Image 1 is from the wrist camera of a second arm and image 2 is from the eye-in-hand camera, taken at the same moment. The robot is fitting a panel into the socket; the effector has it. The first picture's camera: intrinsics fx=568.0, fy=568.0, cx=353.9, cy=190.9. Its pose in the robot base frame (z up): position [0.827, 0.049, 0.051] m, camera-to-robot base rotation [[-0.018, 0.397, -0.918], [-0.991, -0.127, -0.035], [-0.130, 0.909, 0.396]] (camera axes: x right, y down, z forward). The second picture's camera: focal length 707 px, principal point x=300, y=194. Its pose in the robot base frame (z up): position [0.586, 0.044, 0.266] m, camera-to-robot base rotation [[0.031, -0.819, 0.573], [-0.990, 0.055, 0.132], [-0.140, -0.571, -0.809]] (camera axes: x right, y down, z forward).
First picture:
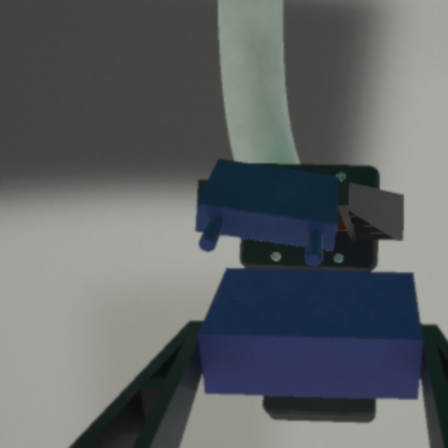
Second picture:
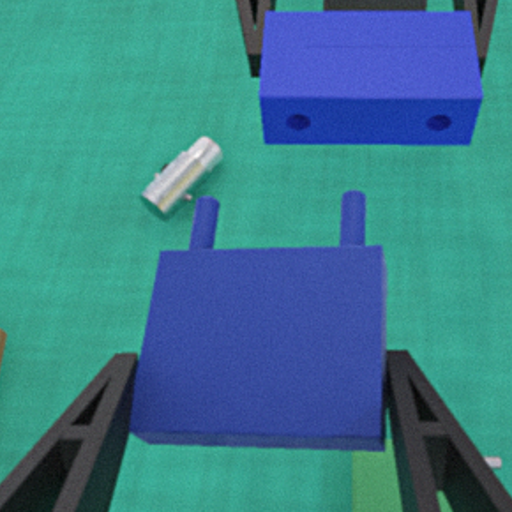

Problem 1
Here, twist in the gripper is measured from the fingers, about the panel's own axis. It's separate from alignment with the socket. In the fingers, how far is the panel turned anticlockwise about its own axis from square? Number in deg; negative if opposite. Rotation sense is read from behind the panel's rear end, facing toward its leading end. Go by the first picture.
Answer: 10
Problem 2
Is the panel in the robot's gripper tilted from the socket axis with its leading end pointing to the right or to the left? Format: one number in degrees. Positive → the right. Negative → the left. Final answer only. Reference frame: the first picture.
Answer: 3
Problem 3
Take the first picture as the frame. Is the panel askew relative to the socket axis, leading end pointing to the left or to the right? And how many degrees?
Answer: 3° right
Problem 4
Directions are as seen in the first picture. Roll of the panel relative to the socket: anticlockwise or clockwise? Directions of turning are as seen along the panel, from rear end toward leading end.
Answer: Anticlockwise
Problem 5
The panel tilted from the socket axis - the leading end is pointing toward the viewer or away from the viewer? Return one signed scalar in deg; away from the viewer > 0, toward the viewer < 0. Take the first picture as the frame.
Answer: 3
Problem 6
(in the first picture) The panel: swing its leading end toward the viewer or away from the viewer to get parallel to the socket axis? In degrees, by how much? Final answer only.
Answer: 3° toward
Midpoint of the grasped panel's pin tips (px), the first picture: x=260, y=253
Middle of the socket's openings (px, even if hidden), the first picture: x=320, y=296
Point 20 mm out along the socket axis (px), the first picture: x=324, y=259
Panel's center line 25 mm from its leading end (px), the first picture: x=269, y=213
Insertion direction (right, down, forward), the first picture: [-0.02, 0.40, -0.92]
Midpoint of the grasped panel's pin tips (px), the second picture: x=279, y=197
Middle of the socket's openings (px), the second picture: x=368, y=122
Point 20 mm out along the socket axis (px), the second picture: x=370, y=192
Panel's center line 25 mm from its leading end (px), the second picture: x=269, y=303
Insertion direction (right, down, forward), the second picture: [0.03, -0.82, 0.57]
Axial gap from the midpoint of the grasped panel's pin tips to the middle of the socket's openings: 20.7 mm
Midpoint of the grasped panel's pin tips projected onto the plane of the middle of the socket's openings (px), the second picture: x=283, y=125
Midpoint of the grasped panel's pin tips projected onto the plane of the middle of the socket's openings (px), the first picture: x=247, y=290
